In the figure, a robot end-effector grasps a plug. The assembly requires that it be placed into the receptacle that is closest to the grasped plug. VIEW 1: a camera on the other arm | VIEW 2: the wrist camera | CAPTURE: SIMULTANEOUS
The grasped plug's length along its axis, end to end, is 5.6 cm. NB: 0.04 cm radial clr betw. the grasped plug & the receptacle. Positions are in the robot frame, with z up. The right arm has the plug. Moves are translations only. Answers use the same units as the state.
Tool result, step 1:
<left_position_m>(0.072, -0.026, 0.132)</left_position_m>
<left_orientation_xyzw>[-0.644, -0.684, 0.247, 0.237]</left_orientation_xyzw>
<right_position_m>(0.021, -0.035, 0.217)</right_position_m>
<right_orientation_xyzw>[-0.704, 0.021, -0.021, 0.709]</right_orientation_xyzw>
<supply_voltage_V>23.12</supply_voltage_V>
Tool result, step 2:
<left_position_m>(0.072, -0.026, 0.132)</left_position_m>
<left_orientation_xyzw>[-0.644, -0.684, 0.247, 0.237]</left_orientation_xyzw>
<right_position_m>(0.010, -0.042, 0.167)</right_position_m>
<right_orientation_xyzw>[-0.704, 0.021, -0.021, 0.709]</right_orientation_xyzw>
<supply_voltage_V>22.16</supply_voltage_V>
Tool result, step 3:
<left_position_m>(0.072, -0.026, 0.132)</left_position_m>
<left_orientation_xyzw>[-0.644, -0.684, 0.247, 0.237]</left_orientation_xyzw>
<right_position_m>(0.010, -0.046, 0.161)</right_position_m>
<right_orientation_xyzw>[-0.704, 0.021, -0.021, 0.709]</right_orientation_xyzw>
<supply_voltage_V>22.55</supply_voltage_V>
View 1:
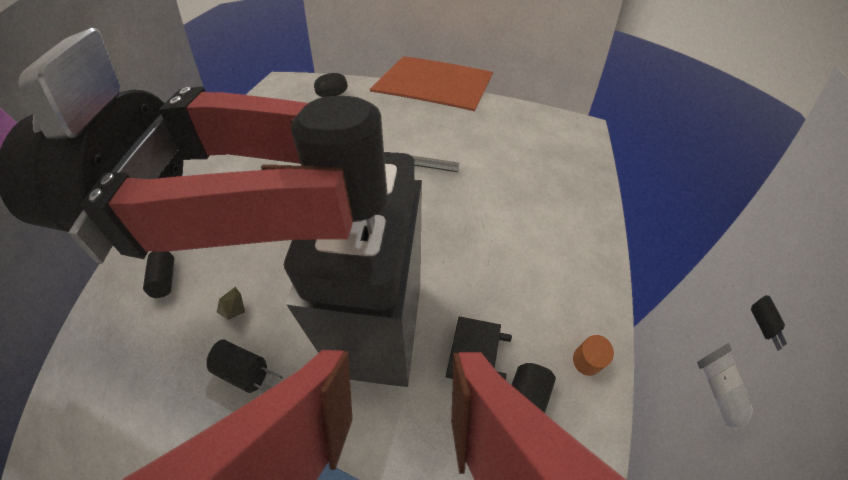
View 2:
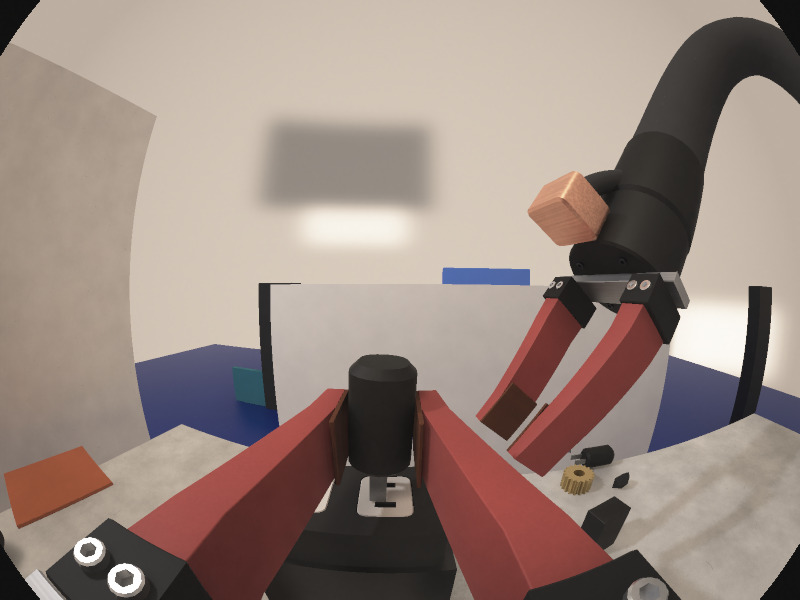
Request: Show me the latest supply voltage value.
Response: 22.55 V
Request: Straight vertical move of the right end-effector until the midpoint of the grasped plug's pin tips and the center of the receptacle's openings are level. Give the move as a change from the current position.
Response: (0.000, 0.000, 0.000)
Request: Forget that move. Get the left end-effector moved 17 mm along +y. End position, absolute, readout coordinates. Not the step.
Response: (0.072, -0.009, 0.132)
